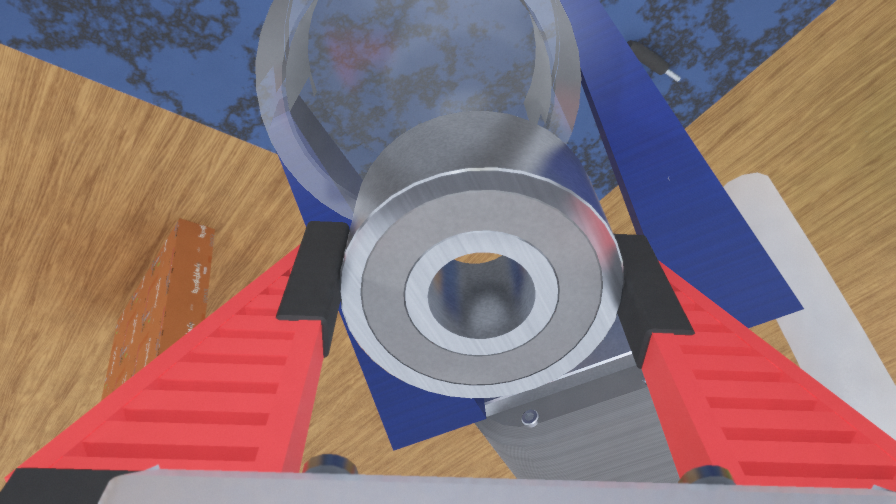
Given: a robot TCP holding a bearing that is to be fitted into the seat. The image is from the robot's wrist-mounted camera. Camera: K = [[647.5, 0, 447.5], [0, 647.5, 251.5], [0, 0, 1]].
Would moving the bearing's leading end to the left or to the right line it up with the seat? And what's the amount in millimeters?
left, 9.6 mm

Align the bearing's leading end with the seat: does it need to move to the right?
no

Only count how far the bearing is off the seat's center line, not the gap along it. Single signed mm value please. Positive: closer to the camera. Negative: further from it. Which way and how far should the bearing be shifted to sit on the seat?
24.1

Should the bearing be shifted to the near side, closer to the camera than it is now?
Yes

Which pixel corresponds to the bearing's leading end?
(475, 225)

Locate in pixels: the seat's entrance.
(419, 97)

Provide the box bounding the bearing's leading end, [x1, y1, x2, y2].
[355, 111, 595, 319]

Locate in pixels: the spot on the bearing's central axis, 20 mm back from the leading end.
(480, 288)

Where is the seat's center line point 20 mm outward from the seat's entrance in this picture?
(415, 144)

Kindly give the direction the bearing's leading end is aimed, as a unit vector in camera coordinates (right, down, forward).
[-0.01, -0.54, 0.84]

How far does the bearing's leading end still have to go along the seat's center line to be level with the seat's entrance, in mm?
2.9 mm

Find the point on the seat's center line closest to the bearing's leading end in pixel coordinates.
(418, 103)

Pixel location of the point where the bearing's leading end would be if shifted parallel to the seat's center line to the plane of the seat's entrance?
(474, 217)
